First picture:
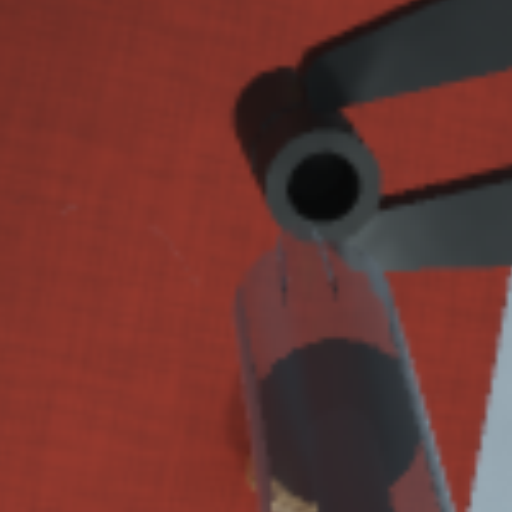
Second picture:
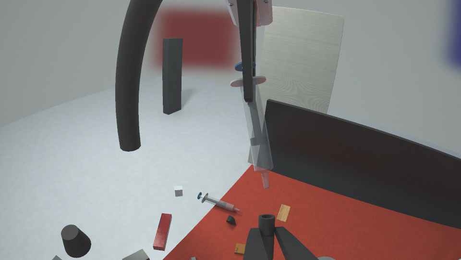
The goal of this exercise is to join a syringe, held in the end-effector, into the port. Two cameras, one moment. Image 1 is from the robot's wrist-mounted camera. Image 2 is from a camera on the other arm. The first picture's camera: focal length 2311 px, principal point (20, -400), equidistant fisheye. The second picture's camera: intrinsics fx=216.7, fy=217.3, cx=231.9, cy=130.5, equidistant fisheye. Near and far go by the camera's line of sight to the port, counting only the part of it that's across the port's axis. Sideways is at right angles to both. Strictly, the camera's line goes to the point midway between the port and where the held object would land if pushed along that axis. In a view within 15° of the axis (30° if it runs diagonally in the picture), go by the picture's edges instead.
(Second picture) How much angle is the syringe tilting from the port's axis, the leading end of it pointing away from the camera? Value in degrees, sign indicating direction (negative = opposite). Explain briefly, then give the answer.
If it were straight, the syringe would be seen about 79° from end-on
It's seen about 81° from end-on
Its back end leans 81 - 79 = 2° further from the camera, so its leading end points nearer to the camera
Answer: -2
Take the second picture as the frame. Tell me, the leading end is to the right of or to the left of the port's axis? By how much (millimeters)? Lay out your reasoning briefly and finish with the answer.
Leading end at (267, 187), port at (266, 216)
Gap along the axis ≈ 23.2 mm
Pushed straight in, it lands at (266, 214)
Its miss has a component of 0.3 px to the left
Scale that way ≈ 1.2 px/mm
Offset = 0.3 / 1.2 = 0.2 mm
Answer: Left, 0.2 mm
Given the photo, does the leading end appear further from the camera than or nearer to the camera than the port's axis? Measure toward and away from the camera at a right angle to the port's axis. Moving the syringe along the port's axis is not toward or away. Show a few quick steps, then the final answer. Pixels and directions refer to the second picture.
The second picture: leading end at (267, 187), port at (266, 216)
The first picture: leading end at (298, 243), port at (324, 187)
Let g be the gap along the axis, d the offset away from the second picture's camera, and s the offset to the right in the second picture
s ≈ -0.3 mm
In the second picture it looks 23.8 mm out along the axis: 0.95 g + 0.32 d = 23.8
In the first picture it looks -5.3 mm across the axis (right is positive): -0.89 d + 0.46 s = -5.3
Solving: g = 23.1 mm, d = 5.8 mm
Answer: Further
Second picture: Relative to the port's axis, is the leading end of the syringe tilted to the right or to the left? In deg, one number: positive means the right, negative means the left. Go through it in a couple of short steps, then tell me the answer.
Leading end at (267, 187)
50 mm back along its center line: (257, 128)
If it were straight, that would be at (266, 127)
The difference has a component of 9.6 px to the left
At about 1.2 px/mm, that's 9.6 / 1.2 = 8.0 mm
Its back end leans asin(8.0 / 50) = 9° that way, so its leading end points to the right
Answer: 9
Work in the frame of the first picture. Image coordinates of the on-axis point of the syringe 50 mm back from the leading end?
(348, 478)
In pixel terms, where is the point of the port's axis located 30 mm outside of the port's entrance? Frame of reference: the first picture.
(362, 254)
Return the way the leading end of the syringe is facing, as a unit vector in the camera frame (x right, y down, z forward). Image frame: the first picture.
[0.02, -0.15, 0.99]
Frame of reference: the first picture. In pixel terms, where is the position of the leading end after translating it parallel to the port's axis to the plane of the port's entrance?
(274, 192)
